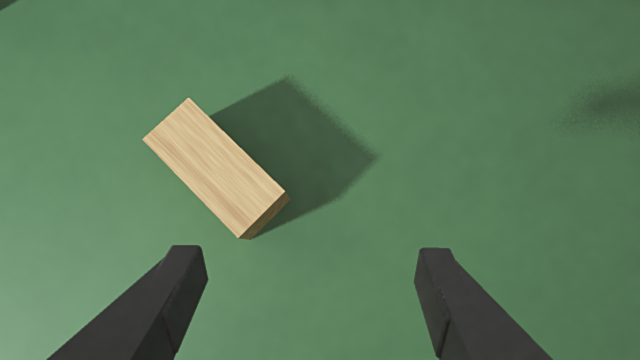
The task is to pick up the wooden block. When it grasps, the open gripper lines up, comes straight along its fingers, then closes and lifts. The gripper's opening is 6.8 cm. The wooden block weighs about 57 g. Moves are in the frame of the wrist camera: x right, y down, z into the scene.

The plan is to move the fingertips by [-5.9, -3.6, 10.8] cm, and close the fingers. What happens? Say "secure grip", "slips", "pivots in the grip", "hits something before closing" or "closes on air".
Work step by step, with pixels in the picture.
Open fingertips: [170, 166] and [275, 166]
Their height above the table: 1.0 cm
Way in: a finger hits the wooden block at [272, 204].
Answer: hits something before closing
